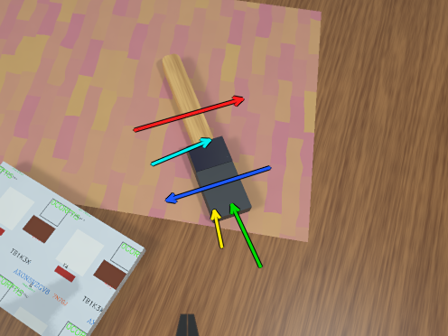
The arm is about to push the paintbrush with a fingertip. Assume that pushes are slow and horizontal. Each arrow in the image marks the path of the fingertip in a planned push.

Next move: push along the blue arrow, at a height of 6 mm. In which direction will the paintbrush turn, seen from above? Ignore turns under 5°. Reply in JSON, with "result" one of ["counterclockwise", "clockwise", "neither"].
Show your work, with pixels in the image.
The push goes from (269, 167) to (167, 200).
In the image, it goes mostly left.
The center of mass is at (202, 141).
The push's line passes below the center of mass.
Pushing left, below the center of mass, turns it clockwise.
Answer: {"result": "clockwise"}
